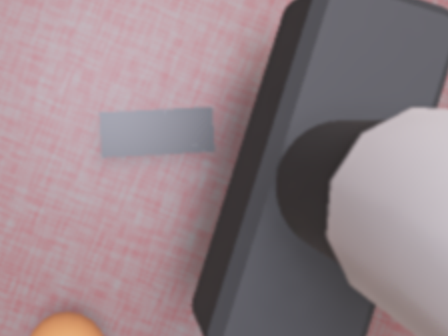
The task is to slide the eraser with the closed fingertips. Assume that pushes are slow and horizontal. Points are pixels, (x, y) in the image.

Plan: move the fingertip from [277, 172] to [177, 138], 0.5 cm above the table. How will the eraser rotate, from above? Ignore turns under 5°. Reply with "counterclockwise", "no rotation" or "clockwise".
no rotation
